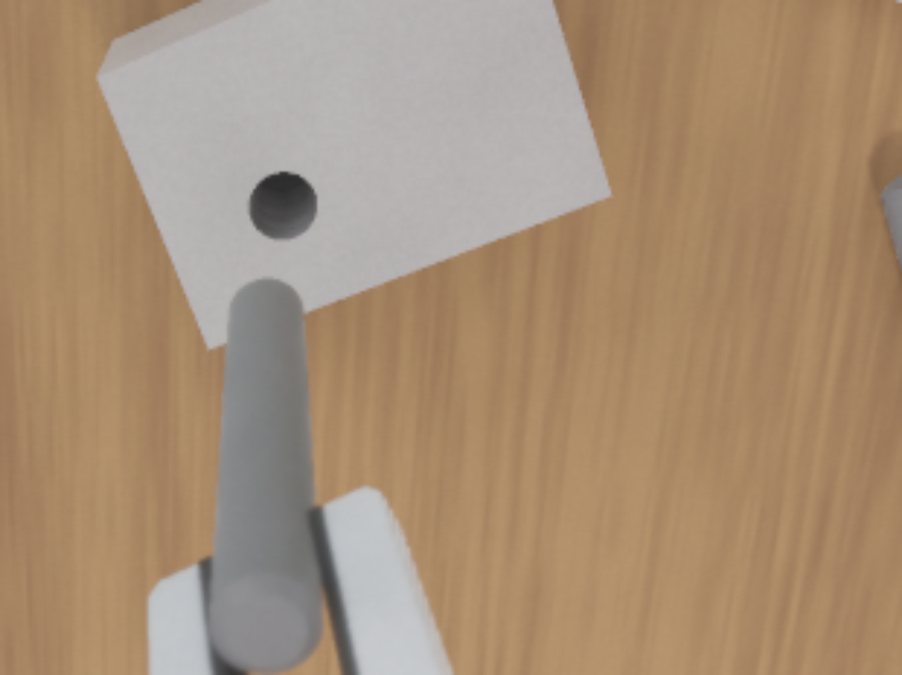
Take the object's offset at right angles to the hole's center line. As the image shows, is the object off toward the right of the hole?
No

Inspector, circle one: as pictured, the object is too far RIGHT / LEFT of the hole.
Left

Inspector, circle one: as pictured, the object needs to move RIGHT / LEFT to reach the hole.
Right

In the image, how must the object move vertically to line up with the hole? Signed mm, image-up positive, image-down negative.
-3.4 mm

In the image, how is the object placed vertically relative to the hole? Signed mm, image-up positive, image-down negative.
+3.4 mm

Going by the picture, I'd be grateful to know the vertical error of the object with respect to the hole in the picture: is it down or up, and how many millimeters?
Up, 3.4 mm
